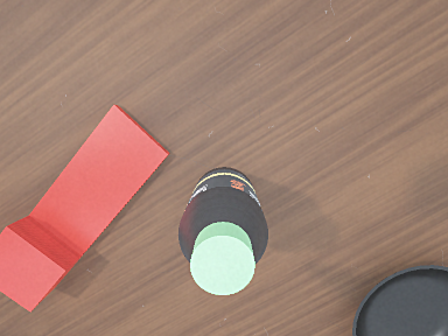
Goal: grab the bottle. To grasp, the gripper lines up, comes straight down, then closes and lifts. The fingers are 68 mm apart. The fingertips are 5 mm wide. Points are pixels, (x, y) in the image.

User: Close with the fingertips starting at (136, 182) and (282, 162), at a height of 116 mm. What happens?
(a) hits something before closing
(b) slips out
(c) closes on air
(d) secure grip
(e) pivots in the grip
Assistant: c
